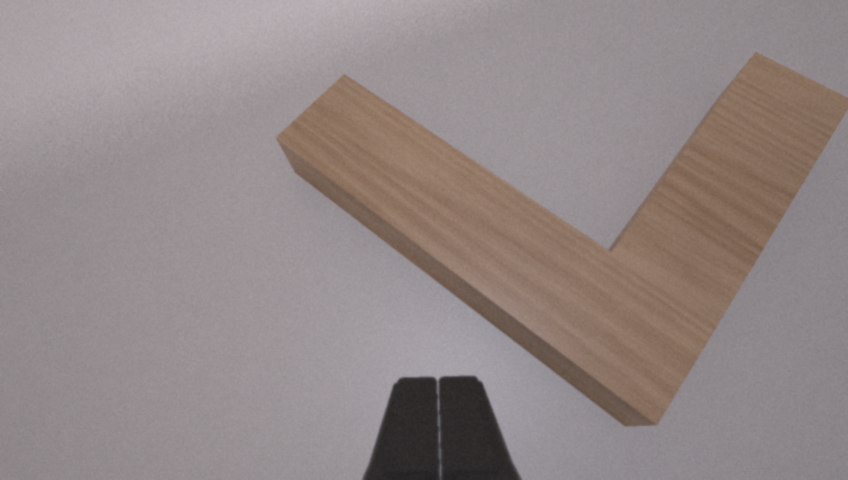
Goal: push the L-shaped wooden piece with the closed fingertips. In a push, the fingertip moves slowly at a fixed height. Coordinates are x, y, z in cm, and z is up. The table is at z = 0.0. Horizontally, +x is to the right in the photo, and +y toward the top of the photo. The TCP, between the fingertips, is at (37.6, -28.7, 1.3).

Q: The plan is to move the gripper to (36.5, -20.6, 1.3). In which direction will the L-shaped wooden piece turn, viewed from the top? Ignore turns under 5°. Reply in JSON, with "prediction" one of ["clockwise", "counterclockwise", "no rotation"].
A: {"prediction": "clockwise"}

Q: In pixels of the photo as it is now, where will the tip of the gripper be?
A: (402, 133)

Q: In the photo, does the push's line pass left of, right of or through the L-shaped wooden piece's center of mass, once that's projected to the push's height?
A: Left of it
